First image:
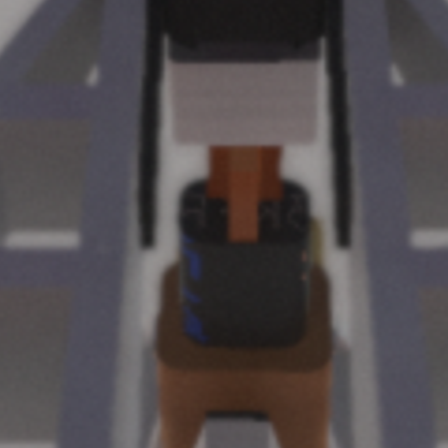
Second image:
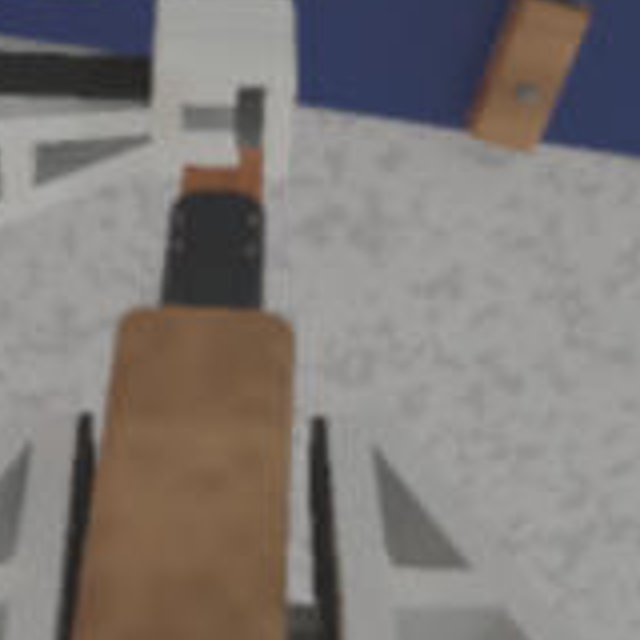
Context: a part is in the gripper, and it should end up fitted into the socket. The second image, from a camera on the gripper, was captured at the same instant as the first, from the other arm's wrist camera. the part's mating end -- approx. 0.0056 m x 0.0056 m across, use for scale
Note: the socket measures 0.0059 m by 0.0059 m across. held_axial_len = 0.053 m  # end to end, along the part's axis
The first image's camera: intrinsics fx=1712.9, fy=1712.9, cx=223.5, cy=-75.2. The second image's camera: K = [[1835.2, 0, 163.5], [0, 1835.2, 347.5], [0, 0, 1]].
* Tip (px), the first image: (244, 143)
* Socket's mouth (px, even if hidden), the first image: (244, 87)
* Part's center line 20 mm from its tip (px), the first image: (244, 304)
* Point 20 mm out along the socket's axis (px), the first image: (245, 248)
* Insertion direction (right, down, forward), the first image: [-0.01, -0.70, -0.72]
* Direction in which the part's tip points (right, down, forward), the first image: [-0.01, -0.73, -0.68]
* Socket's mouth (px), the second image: (222, 121)
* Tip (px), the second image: (223, 177)
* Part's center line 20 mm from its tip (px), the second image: (206, 378)
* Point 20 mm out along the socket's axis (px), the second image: (223, 308)
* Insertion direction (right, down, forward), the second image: [0.02, -0.69, 0.73]
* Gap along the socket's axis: 6.4 mm
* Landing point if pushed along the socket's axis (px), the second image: (223, 121)
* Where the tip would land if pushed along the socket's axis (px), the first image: (244, 87)
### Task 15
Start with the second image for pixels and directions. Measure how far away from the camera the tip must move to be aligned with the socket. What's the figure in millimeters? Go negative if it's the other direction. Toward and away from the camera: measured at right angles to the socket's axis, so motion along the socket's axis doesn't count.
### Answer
0.0
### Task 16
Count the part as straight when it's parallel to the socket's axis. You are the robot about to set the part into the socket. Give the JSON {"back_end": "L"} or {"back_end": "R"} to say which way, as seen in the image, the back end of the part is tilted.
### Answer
{"back_end": "L"}
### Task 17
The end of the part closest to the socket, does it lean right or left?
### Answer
It leans right.
